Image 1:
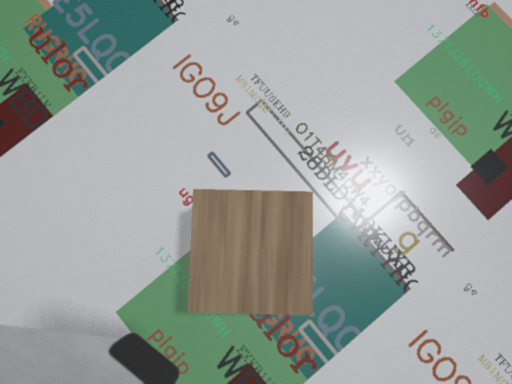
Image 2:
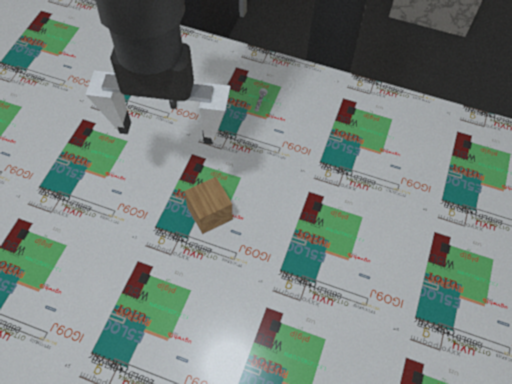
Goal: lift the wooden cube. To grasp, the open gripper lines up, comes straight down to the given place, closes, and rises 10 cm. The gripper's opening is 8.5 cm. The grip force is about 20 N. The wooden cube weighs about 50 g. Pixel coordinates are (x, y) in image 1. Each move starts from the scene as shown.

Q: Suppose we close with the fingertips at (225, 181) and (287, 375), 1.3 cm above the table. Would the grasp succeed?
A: Yes.

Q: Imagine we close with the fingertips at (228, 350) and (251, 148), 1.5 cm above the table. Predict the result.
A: It's held firmly, and lifts cleanly.

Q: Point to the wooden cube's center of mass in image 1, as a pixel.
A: (252, 250)

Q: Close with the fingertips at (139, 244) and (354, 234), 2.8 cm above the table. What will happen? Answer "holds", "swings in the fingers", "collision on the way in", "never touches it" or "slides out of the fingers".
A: holds

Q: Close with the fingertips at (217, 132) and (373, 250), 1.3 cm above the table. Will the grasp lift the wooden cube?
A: No.

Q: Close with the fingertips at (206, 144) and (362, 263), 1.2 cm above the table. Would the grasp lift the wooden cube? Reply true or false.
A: false

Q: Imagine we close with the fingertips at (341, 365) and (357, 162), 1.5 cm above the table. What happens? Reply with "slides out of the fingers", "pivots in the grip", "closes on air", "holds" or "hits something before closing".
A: closes on air

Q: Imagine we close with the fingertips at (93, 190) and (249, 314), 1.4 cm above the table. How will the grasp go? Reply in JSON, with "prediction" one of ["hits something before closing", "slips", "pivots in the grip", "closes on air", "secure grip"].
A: {"prediction": "hits something before closing"}

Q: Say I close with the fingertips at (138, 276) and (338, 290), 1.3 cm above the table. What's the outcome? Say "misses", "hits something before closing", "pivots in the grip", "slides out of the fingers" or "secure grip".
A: secure grip

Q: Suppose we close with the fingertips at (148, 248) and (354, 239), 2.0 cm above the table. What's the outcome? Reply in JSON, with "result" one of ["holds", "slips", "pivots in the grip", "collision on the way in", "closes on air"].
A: {"result": "holds"}

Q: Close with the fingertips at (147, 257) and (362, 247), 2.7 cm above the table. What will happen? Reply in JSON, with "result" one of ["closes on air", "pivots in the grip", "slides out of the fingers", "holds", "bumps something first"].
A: {"result": "holds"}
